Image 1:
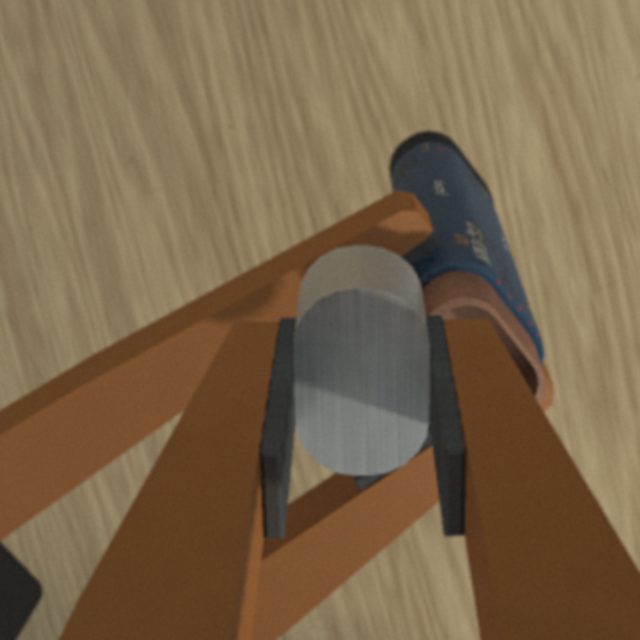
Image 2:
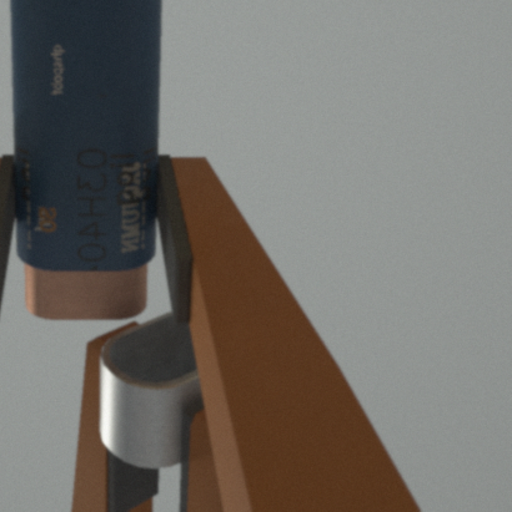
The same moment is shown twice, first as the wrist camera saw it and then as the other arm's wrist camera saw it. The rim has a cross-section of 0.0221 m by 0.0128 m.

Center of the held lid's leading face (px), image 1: (361, 333)
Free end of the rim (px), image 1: (482, 363)
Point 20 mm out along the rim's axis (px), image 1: (499, 433)
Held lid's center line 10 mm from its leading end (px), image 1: (361, 365)
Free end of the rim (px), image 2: (86, 300)
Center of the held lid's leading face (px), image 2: (174, 344)
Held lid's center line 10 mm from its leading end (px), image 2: (173, 394)
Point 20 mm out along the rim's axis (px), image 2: (86, 394)
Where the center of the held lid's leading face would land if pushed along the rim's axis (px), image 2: (175, 334)
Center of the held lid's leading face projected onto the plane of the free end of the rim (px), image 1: (361, 326)

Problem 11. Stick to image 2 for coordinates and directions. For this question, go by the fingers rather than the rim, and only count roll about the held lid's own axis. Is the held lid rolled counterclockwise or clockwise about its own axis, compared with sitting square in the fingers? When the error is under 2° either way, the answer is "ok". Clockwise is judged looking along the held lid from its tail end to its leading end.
ok

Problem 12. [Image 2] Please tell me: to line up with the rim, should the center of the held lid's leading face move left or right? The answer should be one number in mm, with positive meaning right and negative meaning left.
-15.8

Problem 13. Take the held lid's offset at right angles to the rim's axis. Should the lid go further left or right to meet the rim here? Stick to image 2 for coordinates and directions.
left

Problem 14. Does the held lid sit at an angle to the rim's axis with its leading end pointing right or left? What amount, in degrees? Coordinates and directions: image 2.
0°

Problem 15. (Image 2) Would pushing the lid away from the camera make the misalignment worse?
No

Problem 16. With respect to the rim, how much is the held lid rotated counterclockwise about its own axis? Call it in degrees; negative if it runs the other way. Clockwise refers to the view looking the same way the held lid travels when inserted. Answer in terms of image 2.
-36
